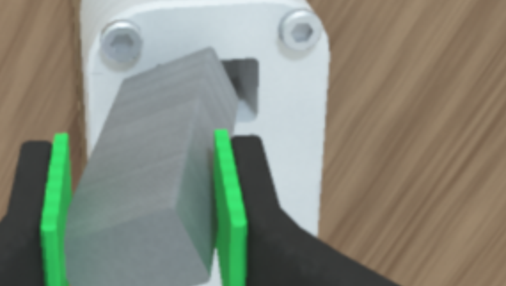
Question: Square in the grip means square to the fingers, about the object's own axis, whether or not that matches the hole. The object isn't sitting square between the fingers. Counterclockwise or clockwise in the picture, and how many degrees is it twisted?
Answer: Counterclockwise, 25°

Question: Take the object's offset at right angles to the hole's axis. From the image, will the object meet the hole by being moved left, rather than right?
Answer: No

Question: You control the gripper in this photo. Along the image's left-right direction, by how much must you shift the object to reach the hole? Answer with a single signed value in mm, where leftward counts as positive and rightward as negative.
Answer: -4 mm

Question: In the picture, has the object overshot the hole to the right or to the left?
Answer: It has overshot to the left.

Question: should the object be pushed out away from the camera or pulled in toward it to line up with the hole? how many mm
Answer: pushed out away from the camera, 4 mm

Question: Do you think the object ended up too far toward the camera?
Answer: Yes

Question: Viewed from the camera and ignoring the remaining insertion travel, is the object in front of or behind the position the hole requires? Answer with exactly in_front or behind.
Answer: in_front

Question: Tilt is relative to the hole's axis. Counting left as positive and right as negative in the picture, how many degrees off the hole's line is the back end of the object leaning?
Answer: 14°

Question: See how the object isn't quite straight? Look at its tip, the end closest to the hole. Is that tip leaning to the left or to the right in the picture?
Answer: Right

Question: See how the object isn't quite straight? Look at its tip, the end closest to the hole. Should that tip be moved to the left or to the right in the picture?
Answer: Left

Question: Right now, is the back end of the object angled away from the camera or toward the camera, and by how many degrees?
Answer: Toward the camera, 6 degrees

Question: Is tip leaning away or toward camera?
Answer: away

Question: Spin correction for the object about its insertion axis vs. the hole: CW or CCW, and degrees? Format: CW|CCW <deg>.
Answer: CW 25

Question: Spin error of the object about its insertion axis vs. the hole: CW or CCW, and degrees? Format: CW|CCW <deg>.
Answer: CCW 25
